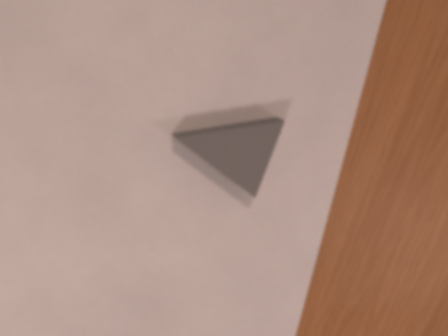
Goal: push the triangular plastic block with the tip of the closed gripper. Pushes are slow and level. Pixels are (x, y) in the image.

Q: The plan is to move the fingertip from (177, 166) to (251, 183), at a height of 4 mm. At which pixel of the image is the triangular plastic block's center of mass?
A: (235, 150)

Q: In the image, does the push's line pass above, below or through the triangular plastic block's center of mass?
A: Below it

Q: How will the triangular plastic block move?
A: It slides, and turns counterclockwise by about 15° (seen from above).
